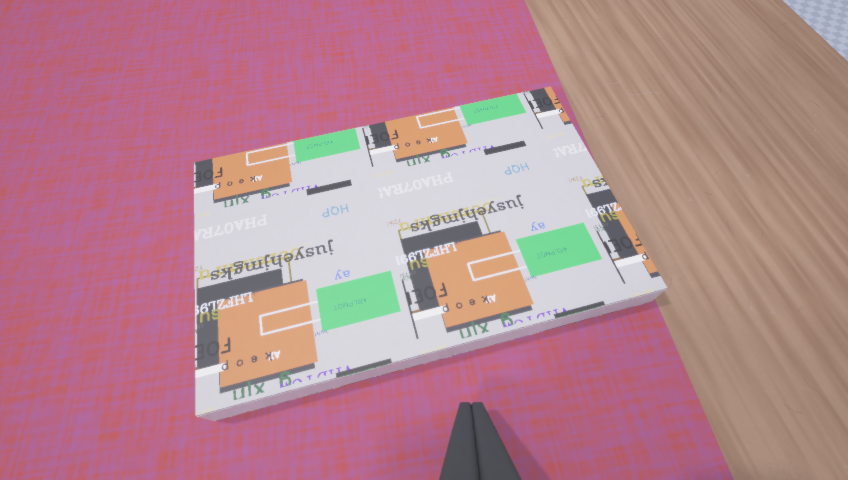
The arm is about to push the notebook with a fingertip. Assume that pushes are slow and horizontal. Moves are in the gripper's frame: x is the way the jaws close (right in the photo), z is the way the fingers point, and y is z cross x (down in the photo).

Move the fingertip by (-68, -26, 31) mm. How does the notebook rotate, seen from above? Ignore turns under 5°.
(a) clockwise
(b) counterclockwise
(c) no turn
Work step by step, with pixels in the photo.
The push goes from (470, 418) to (259, 289).
In the photo, it goes mostly left.
The center of mass is at (408, 228).
The push's line passes below the center of mass.
Pushing left, below the center of mass, turns it clockwise.
Answer: a
